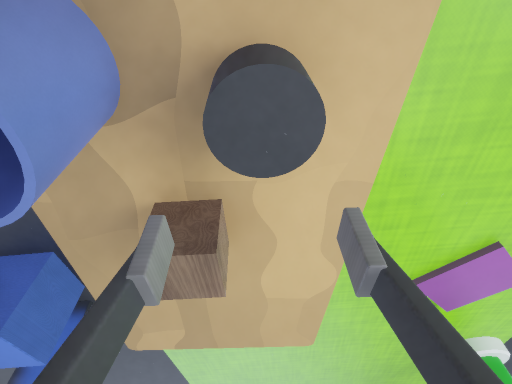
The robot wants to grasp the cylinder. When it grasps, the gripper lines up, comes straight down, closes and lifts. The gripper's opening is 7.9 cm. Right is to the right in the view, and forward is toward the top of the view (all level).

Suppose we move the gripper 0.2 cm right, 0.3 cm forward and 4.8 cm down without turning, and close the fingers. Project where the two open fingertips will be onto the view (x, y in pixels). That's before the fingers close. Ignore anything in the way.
(189, 166) and (322, 161)

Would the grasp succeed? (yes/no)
no

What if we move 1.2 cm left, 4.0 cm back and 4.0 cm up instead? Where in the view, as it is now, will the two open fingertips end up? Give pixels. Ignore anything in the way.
(142, 359) and (319, 351)

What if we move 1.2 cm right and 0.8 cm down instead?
(198, 218) and (359, 211)

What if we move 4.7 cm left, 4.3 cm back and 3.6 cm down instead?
(122, 236) and (241, 231)

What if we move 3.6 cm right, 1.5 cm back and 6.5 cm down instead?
(247, 173) and (362, 169)

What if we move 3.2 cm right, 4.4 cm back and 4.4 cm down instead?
(242, 225) and (355, 221)

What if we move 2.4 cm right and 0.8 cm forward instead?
(219, 216) and (395, 209)

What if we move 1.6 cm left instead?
(135, 231) and (305, 224)
